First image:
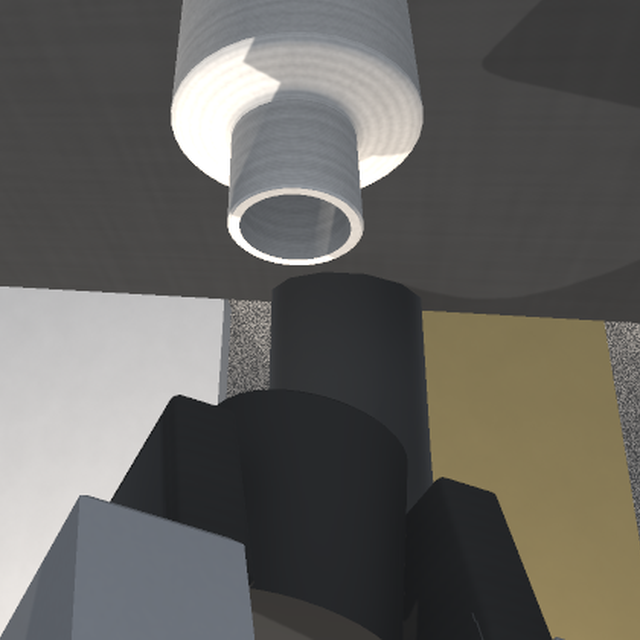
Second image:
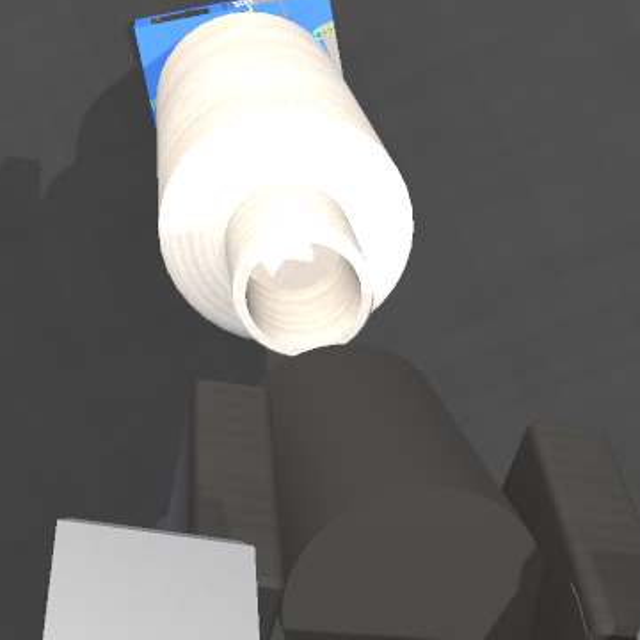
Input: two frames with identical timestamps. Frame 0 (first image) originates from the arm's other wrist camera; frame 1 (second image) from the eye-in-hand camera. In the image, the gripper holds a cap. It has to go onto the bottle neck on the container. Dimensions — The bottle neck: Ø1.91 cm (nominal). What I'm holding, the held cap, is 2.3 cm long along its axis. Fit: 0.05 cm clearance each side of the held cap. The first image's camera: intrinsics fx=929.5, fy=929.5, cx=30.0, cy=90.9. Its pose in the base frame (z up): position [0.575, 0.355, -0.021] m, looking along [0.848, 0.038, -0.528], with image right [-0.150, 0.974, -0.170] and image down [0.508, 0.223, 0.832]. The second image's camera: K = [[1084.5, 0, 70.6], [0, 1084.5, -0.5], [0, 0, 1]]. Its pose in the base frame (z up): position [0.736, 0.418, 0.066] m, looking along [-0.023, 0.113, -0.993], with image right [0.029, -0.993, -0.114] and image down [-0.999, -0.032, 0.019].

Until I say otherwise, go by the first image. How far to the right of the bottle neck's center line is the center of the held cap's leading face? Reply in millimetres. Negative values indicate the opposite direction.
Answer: 0.8
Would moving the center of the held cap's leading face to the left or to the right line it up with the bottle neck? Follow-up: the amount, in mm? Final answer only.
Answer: Left, 0.8 mm
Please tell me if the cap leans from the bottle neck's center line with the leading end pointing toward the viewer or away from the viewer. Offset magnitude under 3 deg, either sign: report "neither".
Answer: Away
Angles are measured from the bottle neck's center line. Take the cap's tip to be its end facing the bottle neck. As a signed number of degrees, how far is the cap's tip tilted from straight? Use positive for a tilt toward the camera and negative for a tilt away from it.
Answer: -4°
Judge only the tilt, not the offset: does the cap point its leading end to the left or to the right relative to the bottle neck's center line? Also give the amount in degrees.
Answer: Right, 7 deg
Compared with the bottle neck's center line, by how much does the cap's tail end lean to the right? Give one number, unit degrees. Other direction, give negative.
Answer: -7
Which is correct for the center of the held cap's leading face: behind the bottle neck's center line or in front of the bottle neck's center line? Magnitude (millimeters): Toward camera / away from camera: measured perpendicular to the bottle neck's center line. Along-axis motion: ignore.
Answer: Behind, 0.3 mm
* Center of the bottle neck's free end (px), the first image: (294, 228)
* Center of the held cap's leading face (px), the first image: (304, 443)
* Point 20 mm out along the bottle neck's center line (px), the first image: (296, 351)
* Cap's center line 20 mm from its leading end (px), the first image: (285, 615)
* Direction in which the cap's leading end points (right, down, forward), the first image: [0.31, -0.65, 0.69]
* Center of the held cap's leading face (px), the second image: (336, 439)
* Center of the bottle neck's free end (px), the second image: (303, 295)
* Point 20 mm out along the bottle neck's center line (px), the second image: (326, 377)
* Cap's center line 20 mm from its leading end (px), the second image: (404, 580)
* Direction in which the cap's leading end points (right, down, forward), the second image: [-0.06, -0.23, 0.97]
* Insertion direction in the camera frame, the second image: [0.07, -0.22, 0.97]
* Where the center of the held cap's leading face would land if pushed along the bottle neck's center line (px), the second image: (297, 295)
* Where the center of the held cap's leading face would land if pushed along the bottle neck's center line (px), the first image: (299, 229)
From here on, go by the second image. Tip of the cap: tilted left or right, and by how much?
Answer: Left by 7°
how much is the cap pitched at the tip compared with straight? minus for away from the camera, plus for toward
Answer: +3°
